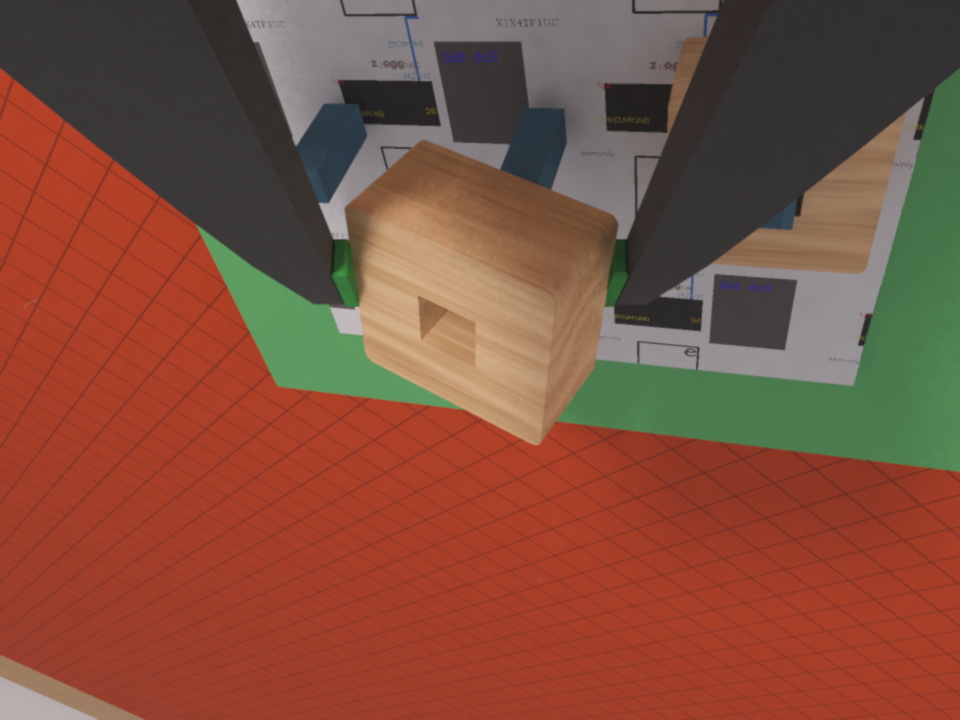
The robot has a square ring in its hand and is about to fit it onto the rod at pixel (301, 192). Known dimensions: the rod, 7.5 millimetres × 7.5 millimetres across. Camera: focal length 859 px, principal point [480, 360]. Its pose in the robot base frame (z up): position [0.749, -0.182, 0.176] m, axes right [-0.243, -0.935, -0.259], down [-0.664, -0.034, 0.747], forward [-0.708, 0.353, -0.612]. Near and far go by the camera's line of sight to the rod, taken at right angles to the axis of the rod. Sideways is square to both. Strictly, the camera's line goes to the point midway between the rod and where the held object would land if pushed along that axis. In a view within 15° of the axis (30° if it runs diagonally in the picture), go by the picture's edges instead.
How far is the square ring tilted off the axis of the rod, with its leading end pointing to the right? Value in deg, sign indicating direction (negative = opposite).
16

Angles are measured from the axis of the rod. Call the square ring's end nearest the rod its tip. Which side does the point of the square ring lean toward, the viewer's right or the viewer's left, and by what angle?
The viewer's right, 16°

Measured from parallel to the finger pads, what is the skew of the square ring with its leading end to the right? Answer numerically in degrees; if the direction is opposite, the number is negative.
32

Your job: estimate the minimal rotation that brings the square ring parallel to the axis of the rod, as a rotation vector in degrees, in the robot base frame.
[17, -5, 0]

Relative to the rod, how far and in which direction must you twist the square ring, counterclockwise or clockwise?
Twist it 9° counterclockwise.

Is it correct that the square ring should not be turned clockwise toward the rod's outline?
Yes

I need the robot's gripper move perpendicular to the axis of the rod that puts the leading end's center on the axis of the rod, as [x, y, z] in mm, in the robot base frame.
[3.5, 44.3, 0.0]

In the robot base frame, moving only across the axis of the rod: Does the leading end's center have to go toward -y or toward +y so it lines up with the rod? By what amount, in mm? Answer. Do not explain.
+y, 44.3 mm

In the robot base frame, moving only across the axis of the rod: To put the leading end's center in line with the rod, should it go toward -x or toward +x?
+x

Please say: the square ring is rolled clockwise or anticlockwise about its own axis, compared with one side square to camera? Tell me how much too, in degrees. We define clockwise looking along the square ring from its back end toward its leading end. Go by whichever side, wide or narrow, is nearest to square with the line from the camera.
Anticlockwise, 27°

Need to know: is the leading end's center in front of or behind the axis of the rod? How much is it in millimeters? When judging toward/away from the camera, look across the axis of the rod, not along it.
In front, 24.3 mm

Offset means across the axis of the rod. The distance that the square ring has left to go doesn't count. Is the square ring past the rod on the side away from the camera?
No

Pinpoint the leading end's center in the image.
[510, 260]

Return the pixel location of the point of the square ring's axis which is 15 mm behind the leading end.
[459, 317]

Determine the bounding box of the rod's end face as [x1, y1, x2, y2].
[288, 183, 314, 201]

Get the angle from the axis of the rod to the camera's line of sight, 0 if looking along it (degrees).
47°

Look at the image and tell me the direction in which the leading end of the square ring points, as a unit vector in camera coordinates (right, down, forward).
[0.54, -0.64, 0.55]

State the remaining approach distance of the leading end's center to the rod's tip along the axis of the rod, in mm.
15.3 mm

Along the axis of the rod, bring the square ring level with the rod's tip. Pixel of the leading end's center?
[532, 199]
